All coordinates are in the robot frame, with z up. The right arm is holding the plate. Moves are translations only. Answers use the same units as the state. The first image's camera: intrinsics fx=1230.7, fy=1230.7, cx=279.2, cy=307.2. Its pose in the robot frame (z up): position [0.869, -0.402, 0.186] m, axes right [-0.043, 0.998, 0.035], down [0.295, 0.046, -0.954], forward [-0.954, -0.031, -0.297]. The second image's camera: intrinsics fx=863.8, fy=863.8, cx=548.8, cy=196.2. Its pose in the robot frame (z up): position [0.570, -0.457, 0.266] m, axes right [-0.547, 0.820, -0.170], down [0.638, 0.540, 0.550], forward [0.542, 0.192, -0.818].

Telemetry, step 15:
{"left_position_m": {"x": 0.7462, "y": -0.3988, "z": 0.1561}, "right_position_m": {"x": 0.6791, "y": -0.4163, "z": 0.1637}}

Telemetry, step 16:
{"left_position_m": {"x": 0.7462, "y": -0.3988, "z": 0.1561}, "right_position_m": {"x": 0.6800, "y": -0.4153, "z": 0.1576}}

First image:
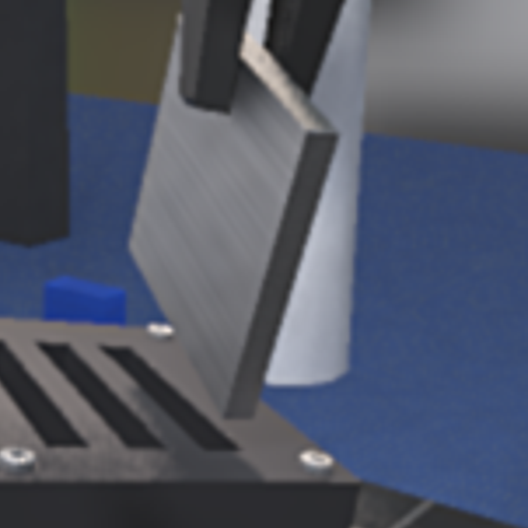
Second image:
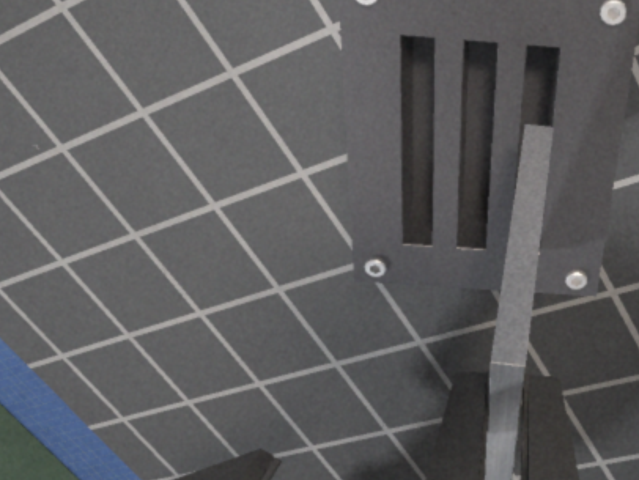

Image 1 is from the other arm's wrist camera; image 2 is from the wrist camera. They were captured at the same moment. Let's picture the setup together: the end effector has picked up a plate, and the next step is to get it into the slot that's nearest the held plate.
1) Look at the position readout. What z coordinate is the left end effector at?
0.1561
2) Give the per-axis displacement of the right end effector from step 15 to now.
{"x": 0.0009, "y": 0.0010, "z": -0.0061}
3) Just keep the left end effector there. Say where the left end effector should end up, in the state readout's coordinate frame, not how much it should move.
{"x": 0.7462, "y": -0.3988, "z": 0.1561}
